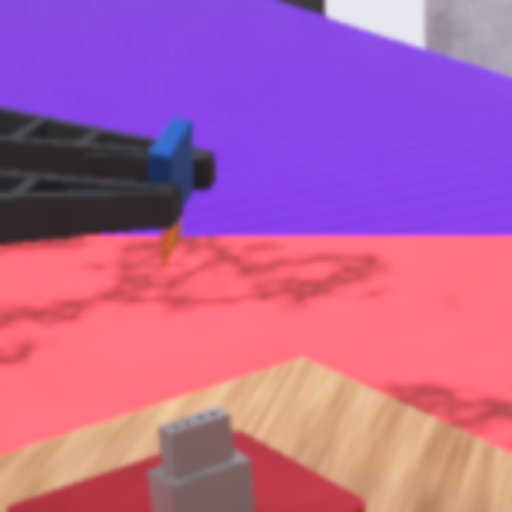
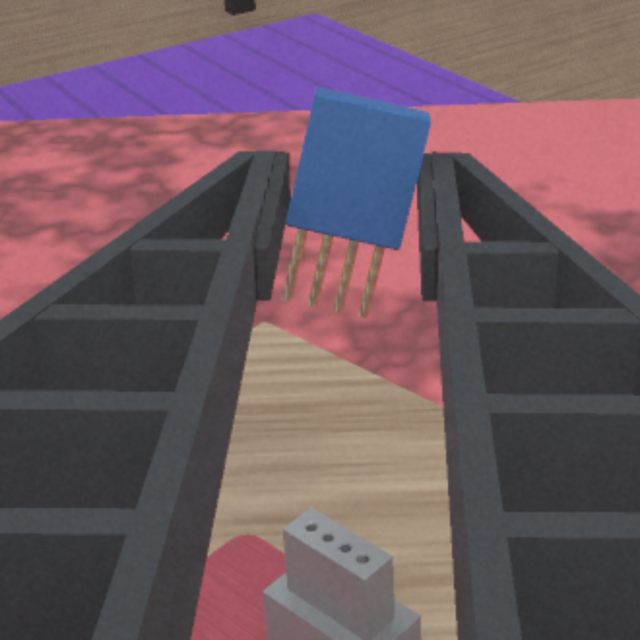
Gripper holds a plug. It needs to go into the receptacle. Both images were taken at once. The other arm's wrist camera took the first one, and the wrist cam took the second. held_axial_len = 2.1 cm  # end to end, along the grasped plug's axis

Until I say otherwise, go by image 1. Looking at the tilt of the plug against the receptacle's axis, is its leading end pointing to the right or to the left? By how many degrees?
5° left
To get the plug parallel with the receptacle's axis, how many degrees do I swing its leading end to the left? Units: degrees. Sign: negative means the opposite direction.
-5
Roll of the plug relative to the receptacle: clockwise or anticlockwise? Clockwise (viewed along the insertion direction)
Anticlockwise
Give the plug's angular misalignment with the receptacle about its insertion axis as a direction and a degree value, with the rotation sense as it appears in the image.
anticlockwise 41 deg
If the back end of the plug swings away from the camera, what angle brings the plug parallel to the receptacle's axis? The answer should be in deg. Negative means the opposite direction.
+18
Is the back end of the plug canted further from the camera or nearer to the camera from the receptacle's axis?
Nearer
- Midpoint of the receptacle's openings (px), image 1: (194, 419)
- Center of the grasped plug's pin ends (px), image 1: (171, 251)
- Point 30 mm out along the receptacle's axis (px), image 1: (176, 250)
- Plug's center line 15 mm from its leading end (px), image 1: (171, 169)
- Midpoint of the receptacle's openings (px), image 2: (336, 542)
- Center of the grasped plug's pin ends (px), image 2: (325, 307)
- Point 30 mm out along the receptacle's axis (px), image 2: (322, 303)
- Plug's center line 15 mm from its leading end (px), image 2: (359, 161)
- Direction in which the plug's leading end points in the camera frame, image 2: [-0.23, 0.95, 0.21]
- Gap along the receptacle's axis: 30.0 mm
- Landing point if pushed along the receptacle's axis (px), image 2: (339, 546)
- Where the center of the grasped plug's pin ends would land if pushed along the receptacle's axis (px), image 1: (190, 420)
